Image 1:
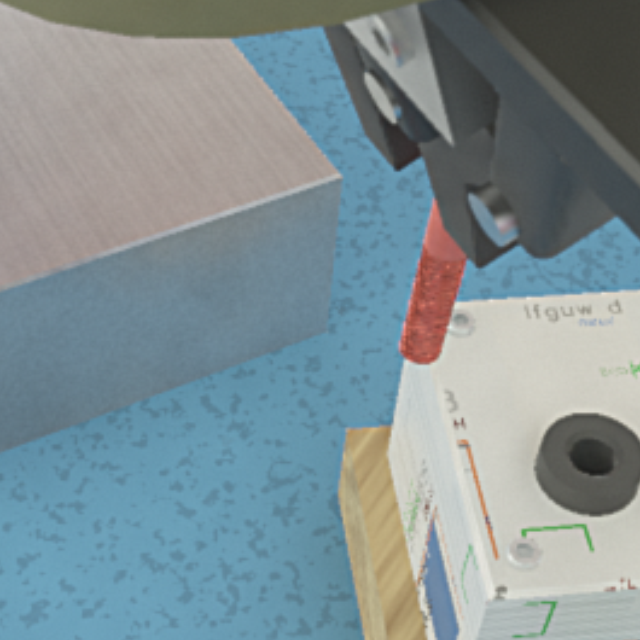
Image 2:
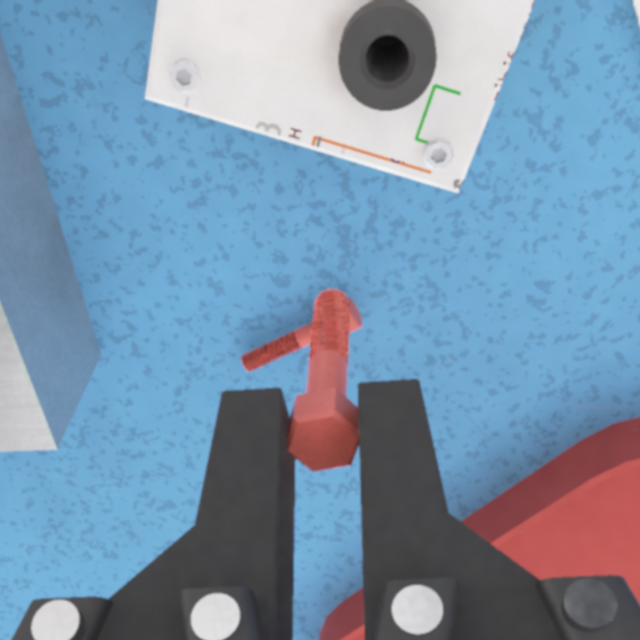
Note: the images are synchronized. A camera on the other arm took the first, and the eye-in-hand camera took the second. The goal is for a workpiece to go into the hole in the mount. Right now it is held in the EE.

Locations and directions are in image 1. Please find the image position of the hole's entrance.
(594, 453)
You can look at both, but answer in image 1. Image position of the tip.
(419, 349)
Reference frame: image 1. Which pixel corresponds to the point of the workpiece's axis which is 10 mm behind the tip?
(435, 288)
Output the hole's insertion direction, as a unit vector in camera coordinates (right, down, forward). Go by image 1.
[-0.02, 0.60, 0.80]
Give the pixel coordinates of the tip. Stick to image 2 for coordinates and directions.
(332, 304)
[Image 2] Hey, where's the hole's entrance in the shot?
(387, 60)
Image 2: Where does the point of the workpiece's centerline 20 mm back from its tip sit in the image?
(327, 382)
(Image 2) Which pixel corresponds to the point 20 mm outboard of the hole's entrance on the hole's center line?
(387, 108)
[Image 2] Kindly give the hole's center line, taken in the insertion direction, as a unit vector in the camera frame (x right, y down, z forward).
[0.06, -0.66, 0.75]
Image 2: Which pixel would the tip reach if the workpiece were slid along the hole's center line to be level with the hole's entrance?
(339, 229)
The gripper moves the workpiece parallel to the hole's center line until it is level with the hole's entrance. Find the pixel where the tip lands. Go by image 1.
(396, 472)
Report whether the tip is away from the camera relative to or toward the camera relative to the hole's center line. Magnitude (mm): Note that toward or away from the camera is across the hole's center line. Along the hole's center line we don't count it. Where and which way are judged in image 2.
Away, 25.6 mm
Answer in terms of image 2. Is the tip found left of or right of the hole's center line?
Left
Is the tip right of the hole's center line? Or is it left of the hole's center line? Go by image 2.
Left
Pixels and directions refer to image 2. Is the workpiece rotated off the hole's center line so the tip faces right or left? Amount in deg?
Left, 1°
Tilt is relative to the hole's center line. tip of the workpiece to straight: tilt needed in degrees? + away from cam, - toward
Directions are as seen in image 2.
-2°
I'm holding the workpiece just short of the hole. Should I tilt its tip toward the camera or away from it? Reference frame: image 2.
Toward the camera.
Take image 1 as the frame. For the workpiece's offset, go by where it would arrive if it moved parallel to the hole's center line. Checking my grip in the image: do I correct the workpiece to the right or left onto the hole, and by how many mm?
Right, 23.5 mm
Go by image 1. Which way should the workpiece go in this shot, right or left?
It should go right.
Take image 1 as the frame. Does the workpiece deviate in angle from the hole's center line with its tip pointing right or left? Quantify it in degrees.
Left, 3°
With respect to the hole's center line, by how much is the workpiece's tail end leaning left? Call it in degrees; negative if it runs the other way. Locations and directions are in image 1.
-3
